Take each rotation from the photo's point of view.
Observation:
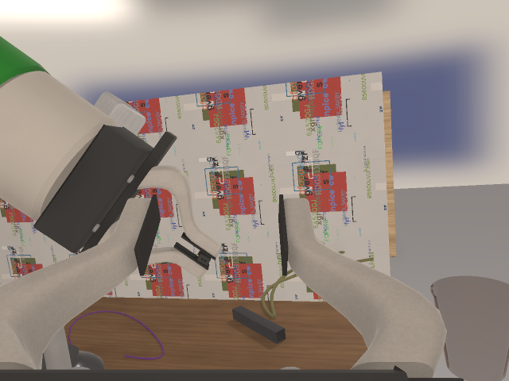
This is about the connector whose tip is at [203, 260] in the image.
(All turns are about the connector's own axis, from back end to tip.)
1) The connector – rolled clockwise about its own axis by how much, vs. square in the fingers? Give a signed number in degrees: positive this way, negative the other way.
-5

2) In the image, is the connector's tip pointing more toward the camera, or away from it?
Toward
